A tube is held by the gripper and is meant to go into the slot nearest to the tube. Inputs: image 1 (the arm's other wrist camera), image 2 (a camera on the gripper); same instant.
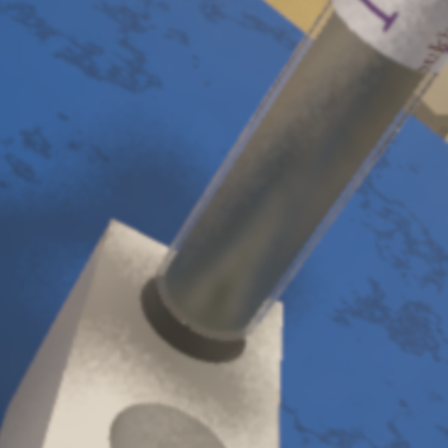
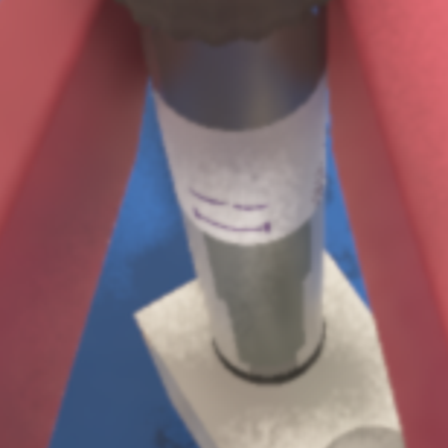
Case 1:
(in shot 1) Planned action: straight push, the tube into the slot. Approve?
Yes. It's lined up and straight, so guide it straight in.
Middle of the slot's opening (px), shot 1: (194, 317)
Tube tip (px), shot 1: (204, 301)
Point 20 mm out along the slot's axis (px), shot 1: (245, 241)
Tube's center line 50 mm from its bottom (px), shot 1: (349, 86)
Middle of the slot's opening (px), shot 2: (268, 330)
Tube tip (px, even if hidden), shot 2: (267, 324)
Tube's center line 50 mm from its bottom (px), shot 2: (253, 208)
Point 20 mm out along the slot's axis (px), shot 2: (264, 292)
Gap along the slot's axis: 4.7 mm
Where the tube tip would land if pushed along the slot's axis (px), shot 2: (268, 332)
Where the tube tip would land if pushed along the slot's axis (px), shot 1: (193, 318)
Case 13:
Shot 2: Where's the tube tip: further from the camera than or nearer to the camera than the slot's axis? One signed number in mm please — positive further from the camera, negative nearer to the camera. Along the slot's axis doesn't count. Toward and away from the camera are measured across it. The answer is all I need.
-0.3
